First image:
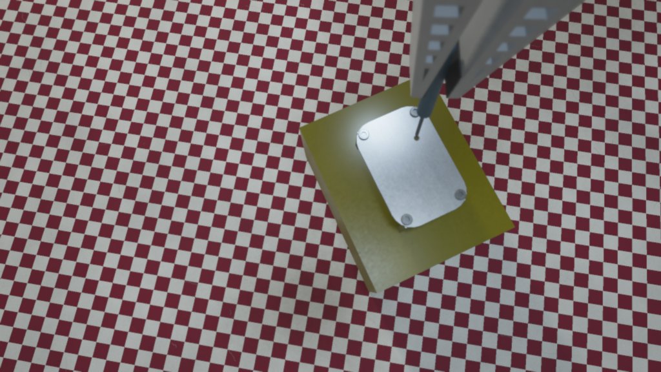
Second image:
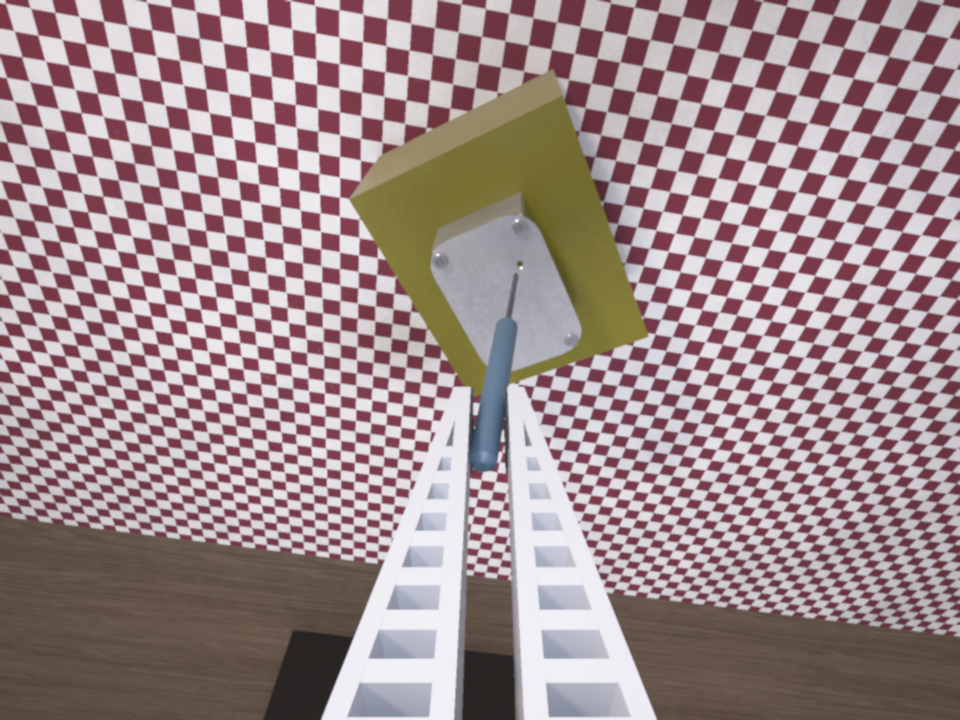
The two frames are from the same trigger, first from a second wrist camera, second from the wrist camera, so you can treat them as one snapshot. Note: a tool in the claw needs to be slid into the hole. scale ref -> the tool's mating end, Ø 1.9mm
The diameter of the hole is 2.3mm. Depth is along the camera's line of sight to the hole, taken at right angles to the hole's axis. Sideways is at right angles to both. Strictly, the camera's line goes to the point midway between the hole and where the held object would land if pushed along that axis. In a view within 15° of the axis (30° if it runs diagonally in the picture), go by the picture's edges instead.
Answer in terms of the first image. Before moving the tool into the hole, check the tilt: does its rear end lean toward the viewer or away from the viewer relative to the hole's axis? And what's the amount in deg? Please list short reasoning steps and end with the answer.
If it were straight, the tool would be seen about 23° from end-on
It's seen about 19° from end-on
Its rear end leans 23 - 19 = 4° toward the viewer, so its tip points away from the viewer
Answer: toward, 4°
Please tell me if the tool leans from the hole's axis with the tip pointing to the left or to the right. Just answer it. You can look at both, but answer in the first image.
right
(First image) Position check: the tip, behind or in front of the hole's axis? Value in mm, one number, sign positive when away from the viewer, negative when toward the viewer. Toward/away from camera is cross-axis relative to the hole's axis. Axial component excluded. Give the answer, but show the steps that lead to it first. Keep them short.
The first image: tip at (416, 136), hole at (416, 138)
The second image: tip at (516, 272), hole at (519, 264)
Let g be the gap along the axis, d the offset away from the first image's camera, and s the offset to the right in the first image
s ≈ -0.7 mm
In the first image it looks 0.7 mm out along the axis: 0.38 g + 0.92 d = 0.7
In the second image it looks 2.5 mm out along the axis: 0.43 g - 0.76 d + 0.48 s = 2.5
Solving: g = 4.6 mm, d = -1.1 mm
Answer: -1.1
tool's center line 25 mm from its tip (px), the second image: (509, 310)
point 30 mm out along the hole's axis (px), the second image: (520, 307)
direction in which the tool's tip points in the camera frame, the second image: [0.12, -0.61, 0.79]
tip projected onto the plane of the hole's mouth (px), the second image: (516, 266)
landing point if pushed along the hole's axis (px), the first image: (414, 139)
